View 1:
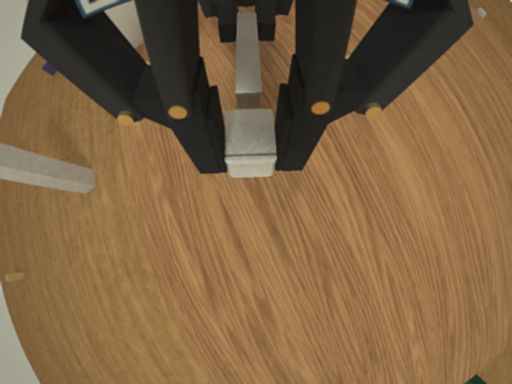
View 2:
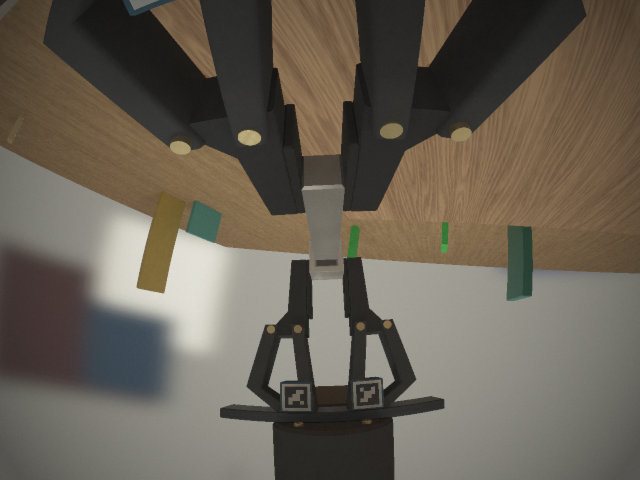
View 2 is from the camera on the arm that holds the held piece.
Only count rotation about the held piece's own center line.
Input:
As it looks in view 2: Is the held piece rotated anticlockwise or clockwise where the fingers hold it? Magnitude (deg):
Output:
0 degrees

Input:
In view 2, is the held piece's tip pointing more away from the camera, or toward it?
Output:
Away

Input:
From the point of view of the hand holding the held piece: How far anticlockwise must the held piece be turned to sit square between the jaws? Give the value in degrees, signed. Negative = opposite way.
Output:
0
